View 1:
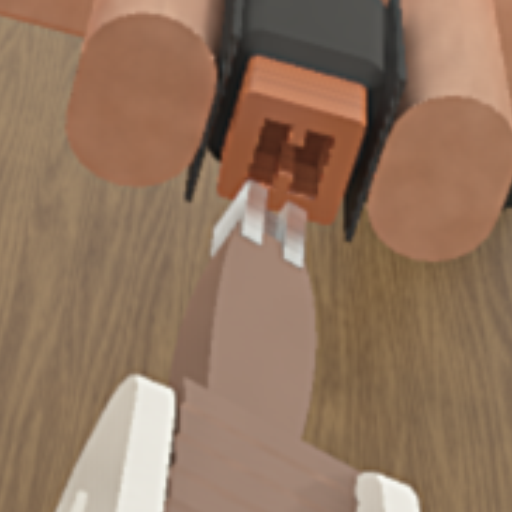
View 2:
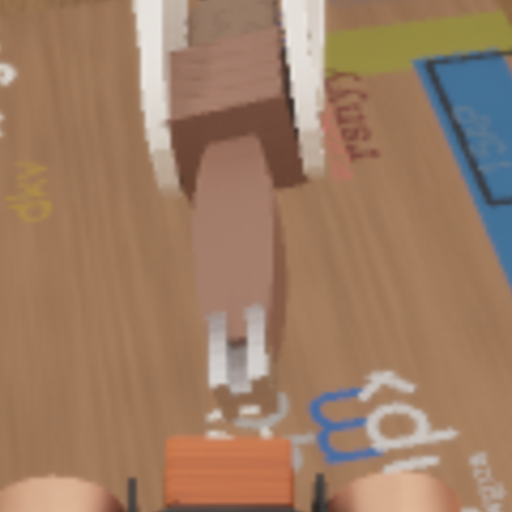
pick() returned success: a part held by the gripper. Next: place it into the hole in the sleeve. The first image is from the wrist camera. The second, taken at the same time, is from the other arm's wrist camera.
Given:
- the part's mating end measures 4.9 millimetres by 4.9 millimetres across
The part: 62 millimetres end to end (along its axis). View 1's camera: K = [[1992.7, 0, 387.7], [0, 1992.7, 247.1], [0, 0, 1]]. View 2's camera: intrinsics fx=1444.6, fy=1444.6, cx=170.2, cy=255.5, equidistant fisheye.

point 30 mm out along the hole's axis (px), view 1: [266, 373]
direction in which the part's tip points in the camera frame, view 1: [0.00, -0.49, 0.87]
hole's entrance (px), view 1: [290, 159]
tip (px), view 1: [260, 218]
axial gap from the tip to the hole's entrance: 9 mm
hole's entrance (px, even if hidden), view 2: [227, 478]
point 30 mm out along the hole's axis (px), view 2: [223, 230]

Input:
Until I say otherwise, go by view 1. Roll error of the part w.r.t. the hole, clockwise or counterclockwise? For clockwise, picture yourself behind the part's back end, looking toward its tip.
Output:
clockwise

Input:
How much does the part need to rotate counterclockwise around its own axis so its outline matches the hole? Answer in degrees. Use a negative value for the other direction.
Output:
17
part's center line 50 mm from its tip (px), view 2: [233, 62]
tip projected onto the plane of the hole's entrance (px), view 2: [247, 484]
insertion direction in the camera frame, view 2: [-0.02, 0.66, -0.75]
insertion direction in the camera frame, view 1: [0.01, -0.50, 0.87]
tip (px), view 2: [244, 399]

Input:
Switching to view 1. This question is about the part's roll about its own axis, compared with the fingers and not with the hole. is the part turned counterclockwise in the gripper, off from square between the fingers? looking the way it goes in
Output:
no

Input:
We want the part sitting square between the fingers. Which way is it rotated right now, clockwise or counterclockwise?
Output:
Right now it's rotated clockwise, by 7°.

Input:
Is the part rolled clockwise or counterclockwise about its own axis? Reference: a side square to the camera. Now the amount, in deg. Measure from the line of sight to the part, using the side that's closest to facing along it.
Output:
clockwise, 26°

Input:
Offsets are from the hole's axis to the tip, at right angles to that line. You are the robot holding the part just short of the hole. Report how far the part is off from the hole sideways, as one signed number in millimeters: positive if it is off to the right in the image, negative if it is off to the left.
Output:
-2 mm

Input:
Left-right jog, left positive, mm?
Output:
-2 mm
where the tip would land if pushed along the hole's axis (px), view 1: [268, 161]
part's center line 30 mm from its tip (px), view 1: [231, 458]
